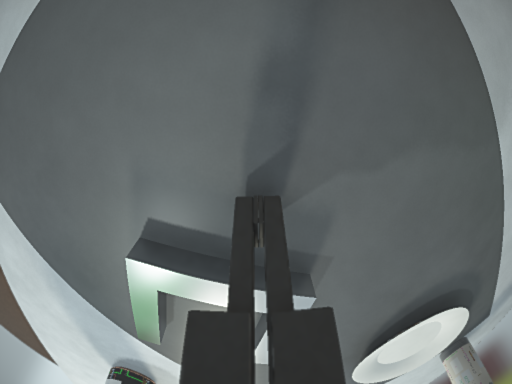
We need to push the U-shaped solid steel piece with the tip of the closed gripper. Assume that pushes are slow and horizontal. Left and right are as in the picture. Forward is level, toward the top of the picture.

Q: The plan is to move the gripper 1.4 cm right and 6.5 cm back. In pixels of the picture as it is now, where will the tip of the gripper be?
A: [278, 294]

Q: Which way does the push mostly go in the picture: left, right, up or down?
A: down

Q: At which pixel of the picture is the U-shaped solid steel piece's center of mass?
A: [214, 307]

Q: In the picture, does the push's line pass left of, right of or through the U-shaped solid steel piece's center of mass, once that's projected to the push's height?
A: Right of it

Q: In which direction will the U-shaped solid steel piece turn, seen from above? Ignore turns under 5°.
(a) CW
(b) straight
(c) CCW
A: a

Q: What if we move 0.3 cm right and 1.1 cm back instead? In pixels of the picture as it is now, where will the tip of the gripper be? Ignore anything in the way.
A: [263, 226]

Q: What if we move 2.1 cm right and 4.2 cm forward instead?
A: [305, 124]

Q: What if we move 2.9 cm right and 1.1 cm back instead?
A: [311, 225]

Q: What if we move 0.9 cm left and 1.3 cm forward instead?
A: [239, 183]

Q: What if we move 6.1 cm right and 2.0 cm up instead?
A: [385, 225]
